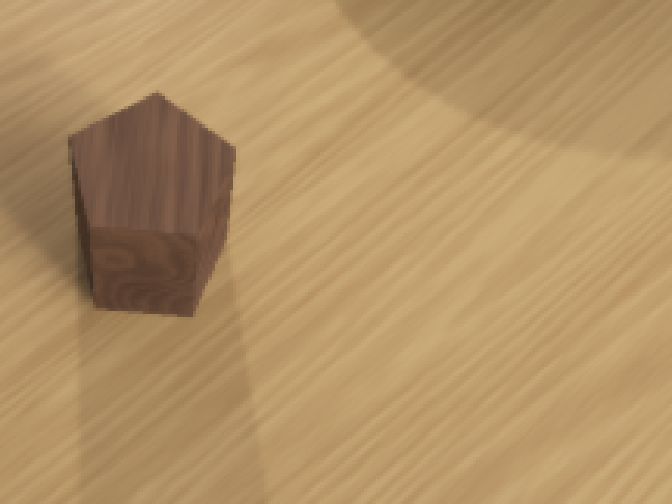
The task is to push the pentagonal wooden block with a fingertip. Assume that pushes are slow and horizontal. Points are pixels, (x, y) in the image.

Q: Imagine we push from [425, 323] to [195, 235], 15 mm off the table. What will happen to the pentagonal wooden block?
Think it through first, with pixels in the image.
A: In the image, it goes mostly left.
The center of mass is at [149, 212]. Projected to the push's height, it's at [149, 221].
The push's line passes through the center of mass.
Pushing left, through the center of mass, slides it with almost no turn.
Answer: It slides along with almost no turn.
